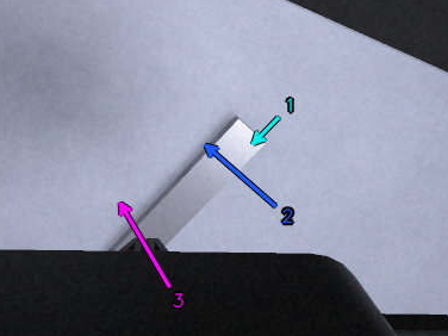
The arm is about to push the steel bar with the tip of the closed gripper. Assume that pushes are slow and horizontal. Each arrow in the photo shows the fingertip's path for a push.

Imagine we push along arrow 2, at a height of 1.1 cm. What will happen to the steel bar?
It slides, and turns counterclockwise by about 20° (seen from above).
